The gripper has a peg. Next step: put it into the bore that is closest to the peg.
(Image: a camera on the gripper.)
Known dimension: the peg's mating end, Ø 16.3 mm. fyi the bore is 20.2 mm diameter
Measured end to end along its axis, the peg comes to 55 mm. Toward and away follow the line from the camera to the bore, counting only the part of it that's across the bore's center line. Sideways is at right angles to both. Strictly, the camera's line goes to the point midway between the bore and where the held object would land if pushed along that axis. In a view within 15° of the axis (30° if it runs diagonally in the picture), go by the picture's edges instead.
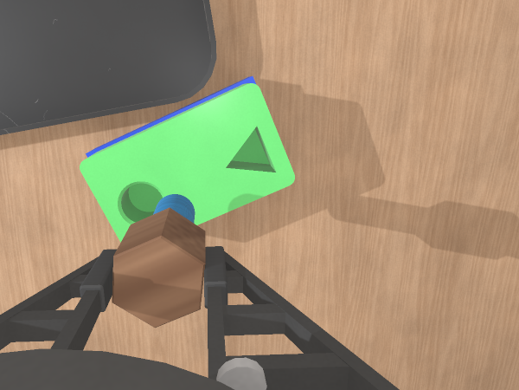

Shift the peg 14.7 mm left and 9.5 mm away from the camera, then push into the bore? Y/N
Yes. It's already straight, so go ahead.
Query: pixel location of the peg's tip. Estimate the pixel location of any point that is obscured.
[175, 211]
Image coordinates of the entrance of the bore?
[142, 204]
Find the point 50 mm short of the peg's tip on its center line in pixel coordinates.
[160, 274]
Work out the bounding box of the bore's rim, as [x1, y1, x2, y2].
[120, 184, 163, 224]
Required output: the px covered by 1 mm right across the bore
2.2
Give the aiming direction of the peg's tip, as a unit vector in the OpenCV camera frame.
[-0.02, -0.25, 0.97]
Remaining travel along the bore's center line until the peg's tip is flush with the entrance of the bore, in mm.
18.2 mm
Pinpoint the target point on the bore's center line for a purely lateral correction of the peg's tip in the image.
[134, 219]
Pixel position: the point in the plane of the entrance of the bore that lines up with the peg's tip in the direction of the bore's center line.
[178, 198]
